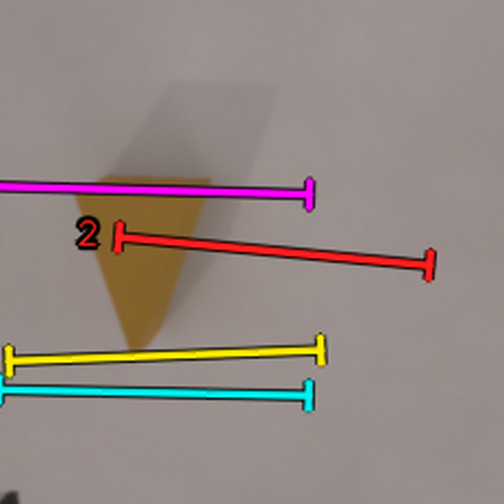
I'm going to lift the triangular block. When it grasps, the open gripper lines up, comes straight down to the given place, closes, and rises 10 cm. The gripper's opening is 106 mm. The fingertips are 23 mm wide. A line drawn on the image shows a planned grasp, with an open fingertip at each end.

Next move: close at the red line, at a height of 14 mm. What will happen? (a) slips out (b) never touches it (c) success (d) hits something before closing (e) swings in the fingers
d
